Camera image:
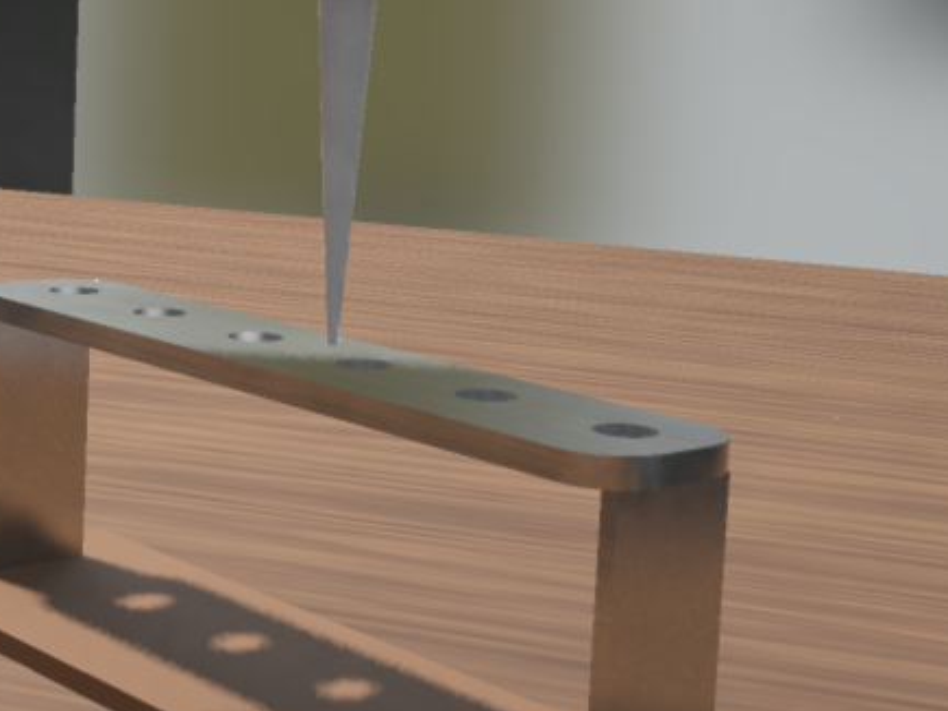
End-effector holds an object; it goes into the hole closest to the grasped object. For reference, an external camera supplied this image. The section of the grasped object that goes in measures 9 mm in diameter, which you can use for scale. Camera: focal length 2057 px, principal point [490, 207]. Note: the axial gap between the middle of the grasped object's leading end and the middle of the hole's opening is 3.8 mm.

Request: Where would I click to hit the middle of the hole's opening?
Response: [363, 364]

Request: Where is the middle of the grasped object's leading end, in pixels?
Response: [332, 344]

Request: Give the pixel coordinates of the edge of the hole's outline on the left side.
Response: [333, 362]

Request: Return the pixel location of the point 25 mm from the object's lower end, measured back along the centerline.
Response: [339, 182]

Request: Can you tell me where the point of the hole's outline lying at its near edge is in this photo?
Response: [363, 369]

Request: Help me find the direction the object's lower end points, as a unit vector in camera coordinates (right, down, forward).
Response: [-0.05, 0.99, 0.09]

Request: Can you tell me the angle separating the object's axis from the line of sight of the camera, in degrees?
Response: 80.9

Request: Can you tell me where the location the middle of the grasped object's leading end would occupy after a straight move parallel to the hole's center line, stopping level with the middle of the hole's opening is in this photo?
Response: [331, 368]

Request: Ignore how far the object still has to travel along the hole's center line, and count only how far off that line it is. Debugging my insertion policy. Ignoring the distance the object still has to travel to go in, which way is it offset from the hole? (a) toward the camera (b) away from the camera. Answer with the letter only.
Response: a

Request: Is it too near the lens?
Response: Yes

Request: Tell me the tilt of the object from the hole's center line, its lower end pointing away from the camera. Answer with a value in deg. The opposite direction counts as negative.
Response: -0.6

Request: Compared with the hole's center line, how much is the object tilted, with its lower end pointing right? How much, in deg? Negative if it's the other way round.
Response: 0.0
